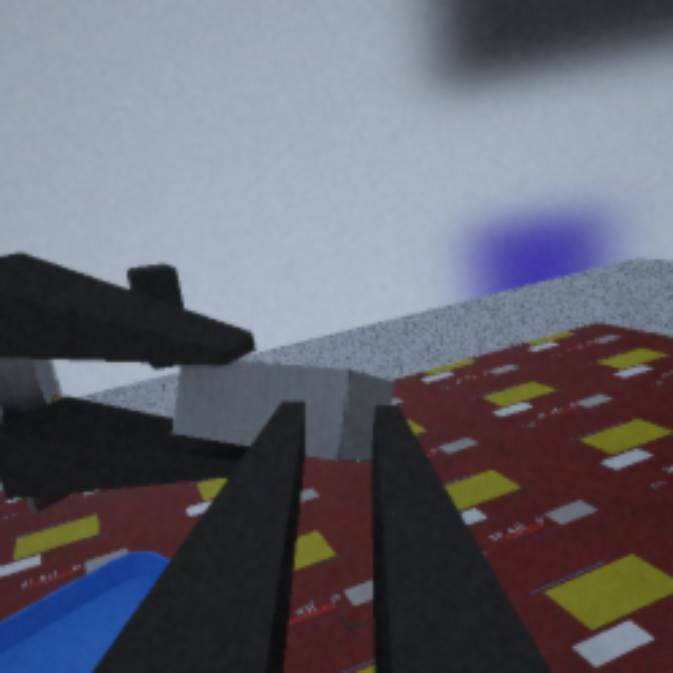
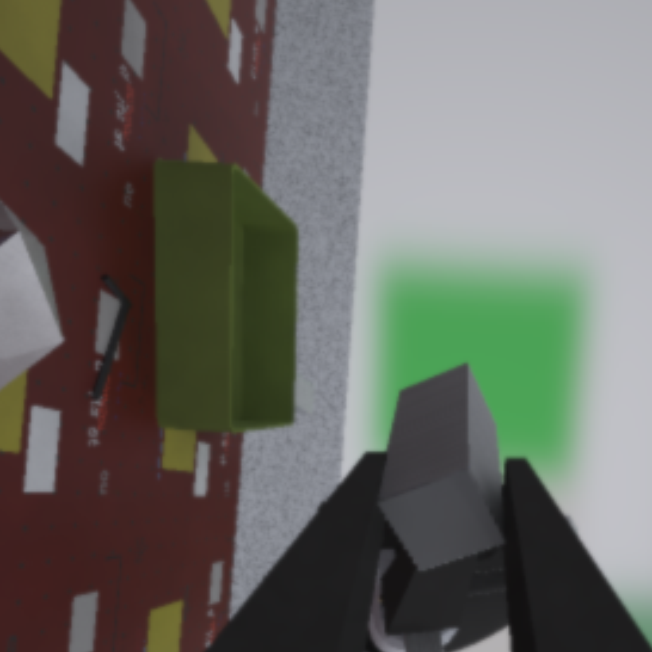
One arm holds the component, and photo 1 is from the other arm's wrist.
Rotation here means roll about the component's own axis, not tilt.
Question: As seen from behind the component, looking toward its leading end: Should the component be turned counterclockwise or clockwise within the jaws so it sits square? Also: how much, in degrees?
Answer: clockwise, 27 degrees
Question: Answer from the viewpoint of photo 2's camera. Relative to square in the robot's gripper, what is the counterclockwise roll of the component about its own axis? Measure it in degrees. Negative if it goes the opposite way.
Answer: 27
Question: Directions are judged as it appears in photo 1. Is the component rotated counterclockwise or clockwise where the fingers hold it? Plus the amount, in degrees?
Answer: clockwise, 27 degrees
